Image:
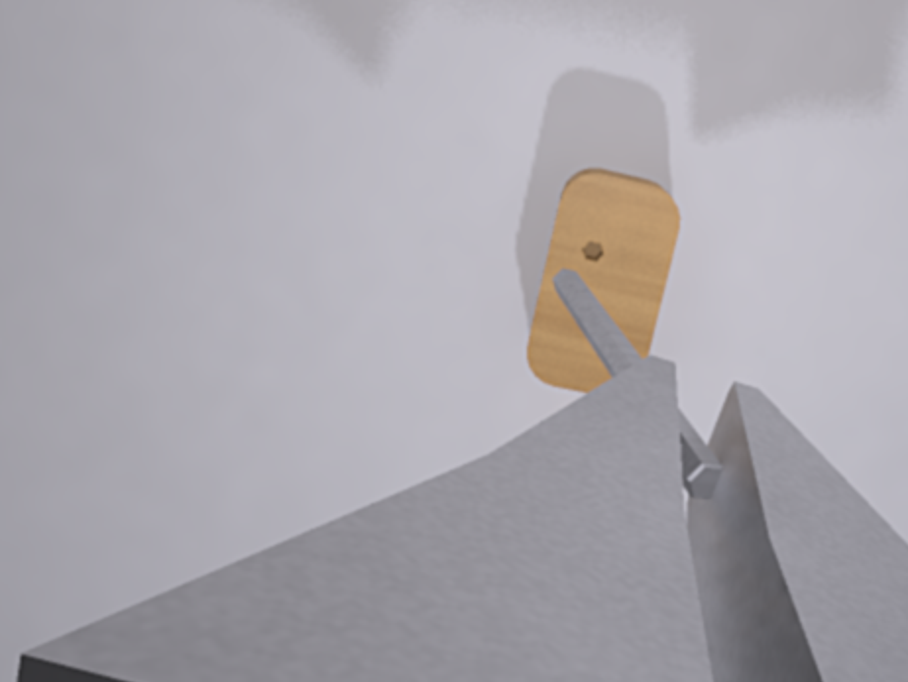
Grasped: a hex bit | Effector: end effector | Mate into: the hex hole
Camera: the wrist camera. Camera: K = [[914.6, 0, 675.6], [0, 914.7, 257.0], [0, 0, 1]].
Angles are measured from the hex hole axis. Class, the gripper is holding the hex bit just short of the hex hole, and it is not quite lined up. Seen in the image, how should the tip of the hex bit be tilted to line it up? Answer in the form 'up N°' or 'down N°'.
down 9°
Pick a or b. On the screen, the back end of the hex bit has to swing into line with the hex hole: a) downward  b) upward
b
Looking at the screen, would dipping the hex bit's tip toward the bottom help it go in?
Yes
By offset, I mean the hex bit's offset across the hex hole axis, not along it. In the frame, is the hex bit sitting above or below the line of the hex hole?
Above
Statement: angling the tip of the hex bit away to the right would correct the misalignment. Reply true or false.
true
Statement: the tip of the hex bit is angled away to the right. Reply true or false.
false
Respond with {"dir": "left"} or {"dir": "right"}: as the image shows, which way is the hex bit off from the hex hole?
{"dir": "left"}
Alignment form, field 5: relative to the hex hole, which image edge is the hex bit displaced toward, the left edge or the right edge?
Left edge
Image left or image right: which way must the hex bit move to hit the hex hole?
Image right
